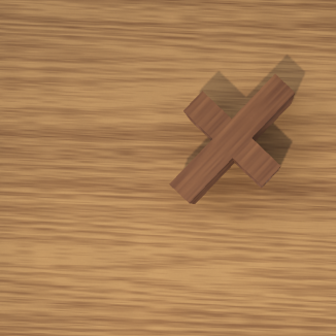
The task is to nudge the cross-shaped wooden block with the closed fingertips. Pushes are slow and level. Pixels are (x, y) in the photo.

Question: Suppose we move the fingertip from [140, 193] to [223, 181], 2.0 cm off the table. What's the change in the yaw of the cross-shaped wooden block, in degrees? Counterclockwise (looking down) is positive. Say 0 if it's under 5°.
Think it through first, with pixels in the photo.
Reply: In the photo, it goes mostly right.
The center of mass is at [233, 142].
The push's line passes below the center of mass.
Pushing right, below the center of mass, turns it counterclockwise.
Answer: 24
